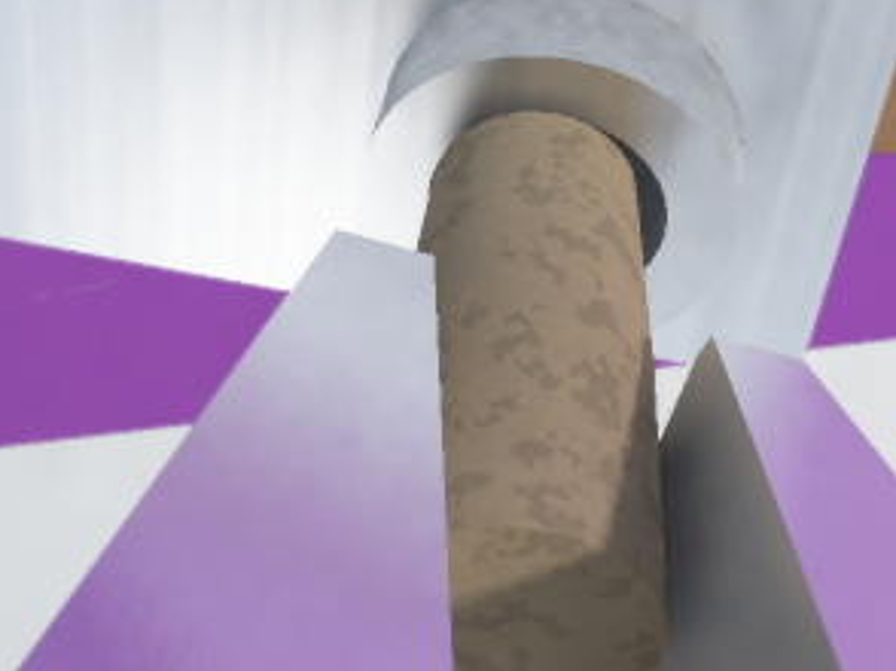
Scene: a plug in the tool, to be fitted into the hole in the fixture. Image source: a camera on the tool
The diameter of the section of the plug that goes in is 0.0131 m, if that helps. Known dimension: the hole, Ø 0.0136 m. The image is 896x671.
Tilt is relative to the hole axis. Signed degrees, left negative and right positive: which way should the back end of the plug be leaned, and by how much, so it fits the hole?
-5°

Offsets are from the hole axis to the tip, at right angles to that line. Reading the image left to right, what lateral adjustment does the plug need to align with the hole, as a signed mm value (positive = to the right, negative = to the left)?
+1 mm

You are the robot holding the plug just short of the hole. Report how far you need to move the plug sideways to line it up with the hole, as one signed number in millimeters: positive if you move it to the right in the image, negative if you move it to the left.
+1 mm

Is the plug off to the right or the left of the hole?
It's off to the left.

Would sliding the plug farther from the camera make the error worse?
No

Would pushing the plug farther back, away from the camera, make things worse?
No

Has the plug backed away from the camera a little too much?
No
